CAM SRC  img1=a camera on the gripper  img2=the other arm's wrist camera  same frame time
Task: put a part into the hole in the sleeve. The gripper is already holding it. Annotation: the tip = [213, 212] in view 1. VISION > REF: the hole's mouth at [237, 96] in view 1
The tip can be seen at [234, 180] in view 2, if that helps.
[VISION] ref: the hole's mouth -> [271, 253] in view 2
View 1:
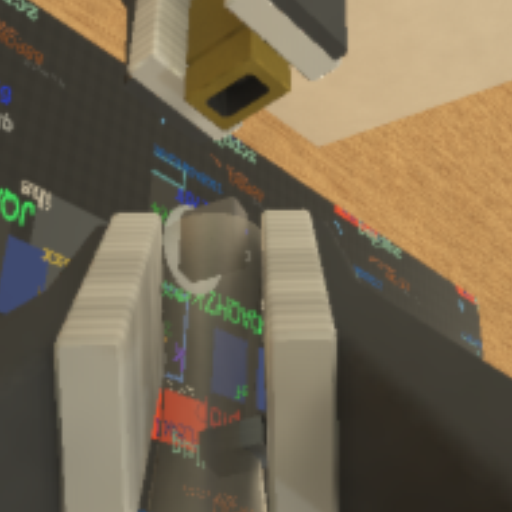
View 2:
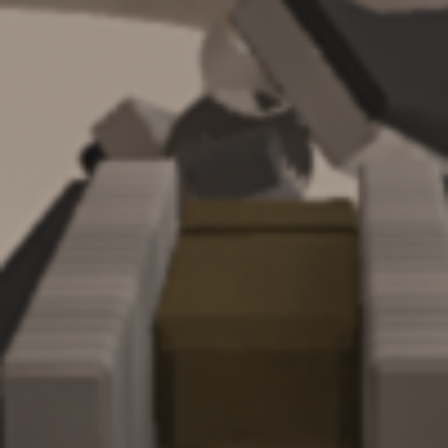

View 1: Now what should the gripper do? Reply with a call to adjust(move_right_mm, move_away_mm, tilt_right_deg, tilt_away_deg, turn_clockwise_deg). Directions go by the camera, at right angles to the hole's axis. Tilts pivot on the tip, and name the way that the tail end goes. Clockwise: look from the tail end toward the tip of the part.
adjust(3.1, -2.6, 0, 0, -17)
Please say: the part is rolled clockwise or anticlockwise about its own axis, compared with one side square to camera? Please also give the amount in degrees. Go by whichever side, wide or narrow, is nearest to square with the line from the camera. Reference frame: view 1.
anticlockwise, 26.3 degrees
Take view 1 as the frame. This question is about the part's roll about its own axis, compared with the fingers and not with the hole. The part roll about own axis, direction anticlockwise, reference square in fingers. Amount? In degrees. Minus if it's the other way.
23.3
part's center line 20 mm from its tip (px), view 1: [210, 347]
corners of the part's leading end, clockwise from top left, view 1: [180, 211], [235, 195], [247, 212], [192, 228]
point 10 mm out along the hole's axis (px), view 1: [237, 146]
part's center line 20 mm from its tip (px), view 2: [246, 119]
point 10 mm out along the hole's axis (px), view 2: [276, 211]
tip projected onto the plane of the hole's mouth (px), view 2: [219, 256]
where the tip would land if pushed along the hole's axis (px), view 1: [215, 109]
